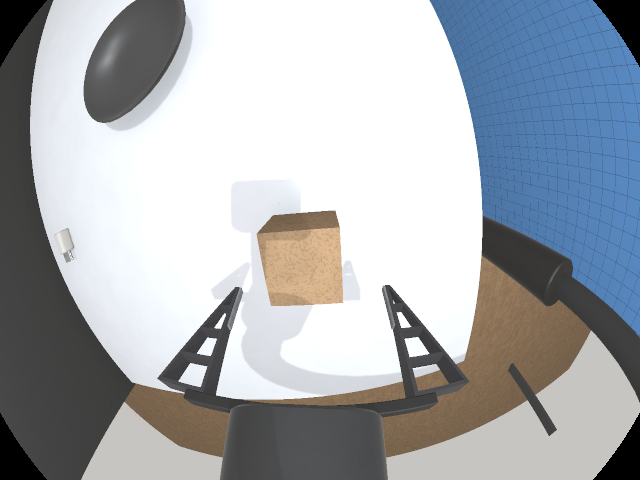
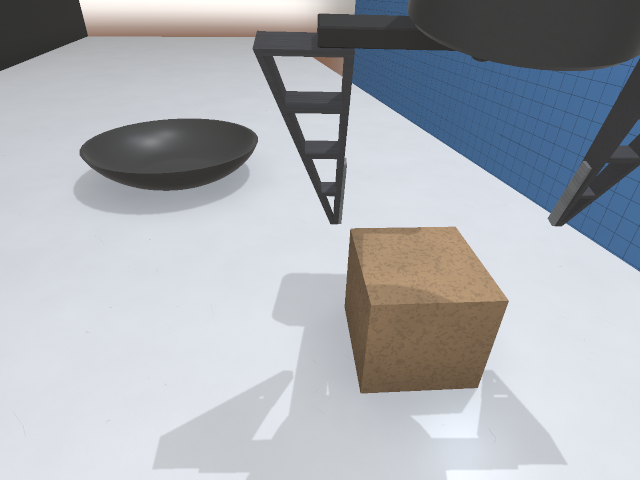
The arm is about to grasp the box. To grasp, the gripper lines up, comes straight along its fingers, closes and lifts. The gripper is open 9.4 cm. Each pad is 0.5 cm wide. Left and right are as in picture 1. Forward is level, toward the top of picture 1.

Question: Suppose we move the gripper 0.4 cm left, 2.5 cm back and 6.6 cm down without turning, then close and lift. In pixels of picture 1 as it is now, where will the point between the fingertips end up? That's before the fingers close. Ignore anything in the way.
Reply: (310, 275)

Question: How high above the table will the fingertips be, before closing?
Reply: 1.3 cm

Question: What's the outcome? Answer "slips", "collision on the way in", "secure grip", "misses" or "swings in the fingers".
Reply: secure grip

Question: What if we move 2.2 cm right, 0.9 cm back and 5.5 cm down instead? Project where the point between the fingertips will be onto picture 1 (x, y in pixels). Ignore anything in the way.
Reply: (338, 266)

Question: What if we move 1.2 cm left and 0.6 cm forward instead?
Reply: (291, 282)

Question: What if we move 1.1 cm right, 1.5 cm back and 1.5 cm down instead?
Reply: (326, 296)

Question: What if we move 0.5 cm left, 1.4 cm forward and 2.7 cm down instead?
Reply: (305, 254)
